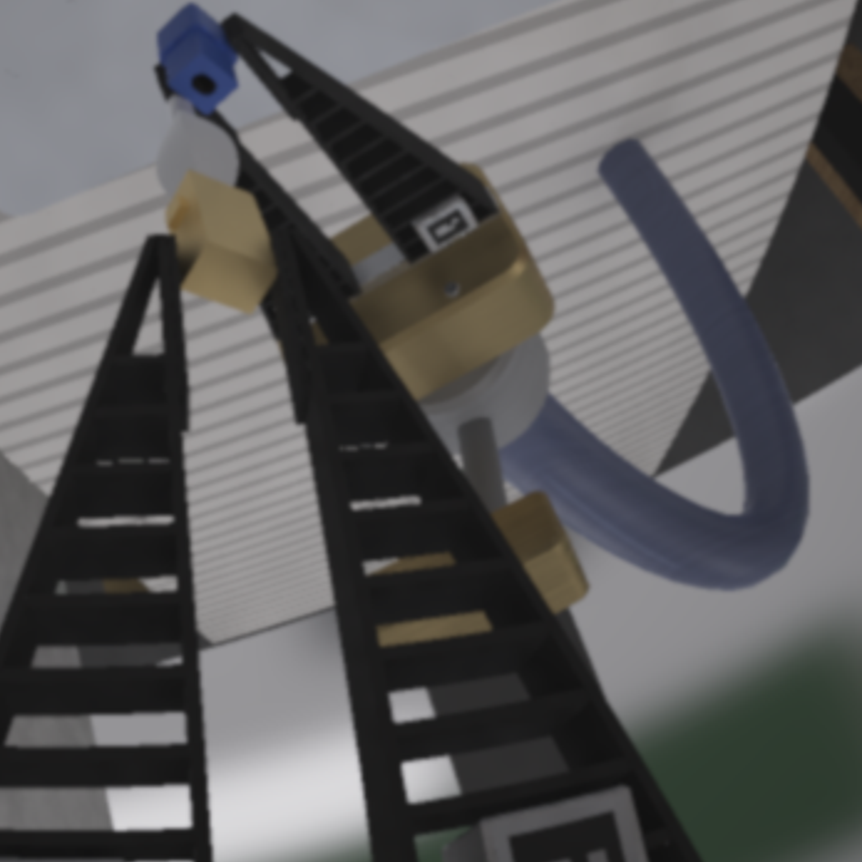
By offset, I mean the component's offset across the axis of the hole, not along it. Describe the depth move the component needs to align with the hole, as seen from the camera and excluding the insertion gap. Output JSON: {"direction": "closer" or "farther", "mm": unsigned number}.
{"direction": "closer", "mm": 3.2}

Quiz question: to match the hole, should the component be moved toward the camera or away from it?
Toward it

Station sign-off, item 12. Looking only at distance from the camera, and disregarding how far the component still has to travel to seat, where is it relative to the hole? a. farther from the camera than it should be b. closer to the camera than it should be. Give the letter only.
a

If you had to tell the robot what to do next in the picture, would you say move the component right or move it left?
I'd say move it right.

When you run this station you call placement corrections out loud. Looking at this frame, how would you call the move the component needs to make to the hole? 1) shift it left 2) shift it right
2

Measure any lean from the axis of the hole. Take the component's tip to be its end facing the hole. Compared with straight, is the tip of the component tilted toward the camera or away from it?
The tip is tilted 9° away from the camera.

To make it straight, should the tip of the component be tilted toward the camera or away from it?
The tip should be tilted 9° toward the camera.

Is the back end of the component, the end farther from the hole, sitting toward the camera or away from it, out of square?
Toward the camera

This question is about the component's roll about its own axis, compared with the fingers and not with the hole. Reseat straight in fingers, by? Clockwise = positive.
-28°

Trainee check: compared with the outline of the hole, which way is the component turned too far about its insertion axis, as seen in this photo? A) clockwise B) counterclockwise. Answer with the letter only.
B

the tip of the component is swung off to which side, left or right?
left

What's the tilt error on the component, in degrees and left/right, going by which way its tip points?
4° left

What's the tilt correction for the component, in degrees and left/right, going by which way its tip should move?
4° right
